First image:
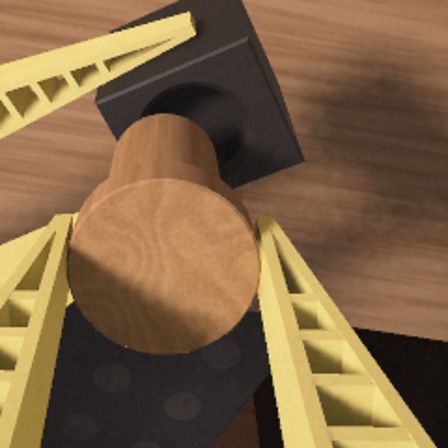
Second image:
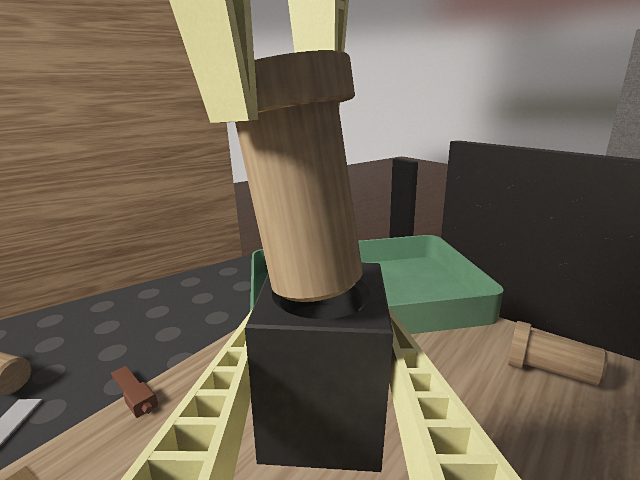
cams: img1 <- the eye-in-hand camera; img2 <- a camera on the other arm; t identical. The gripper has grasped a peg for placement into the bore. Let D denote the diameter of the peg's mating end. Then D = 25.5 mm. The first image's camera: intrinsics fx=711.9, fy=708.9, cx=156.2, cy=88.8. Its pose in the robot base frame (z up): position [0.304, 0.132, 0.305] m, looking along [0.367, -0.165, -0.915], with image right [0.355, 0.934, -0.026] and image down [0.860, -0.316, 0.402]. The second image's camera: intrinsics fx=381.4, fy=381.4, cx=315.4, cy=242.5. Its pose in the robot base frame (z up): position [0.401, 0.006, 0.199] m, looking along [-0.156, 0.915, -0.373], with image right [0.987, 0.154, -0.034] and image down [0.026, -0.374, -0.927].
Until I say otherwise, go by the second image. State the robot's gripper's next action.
Tilt the peg's rear end 10 deg to the right and 5 deg toward the viewer, pivoting on its tip. Move the peg 0.9 mm to the right and 8.4 mm away from the viewer. Then guide it straight in.

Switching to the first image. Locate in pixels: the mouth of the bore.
(195, 134)

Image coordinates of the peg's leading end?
(164, 160)

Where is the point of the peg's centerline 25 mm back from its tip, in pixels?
(164, 200)

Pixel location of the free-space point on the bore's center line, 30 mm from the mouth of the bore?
(200, 201)

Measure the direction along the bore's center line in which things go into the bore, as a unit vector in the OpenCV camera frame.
[0.01, -0.43, 0.90]

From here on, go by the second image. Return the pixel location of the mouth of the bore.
(321, 291)

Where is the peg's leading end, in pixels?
(318, 284)

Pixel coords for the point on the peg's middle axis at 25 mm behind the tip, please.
(301, 196)

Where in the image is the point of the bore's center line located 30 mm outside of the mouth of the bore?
(321, 196)

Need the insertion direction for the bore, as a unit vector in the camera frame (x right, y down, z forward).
[0.00, 0.93, 0.38]

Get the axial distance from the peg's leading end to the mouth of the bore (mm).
7.2

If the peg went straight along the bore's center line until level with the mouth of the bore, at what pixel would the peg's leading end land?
(318, 306)

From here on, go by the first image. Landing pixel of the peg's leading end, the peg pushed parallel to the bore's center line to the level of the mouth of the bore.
(164, 146)
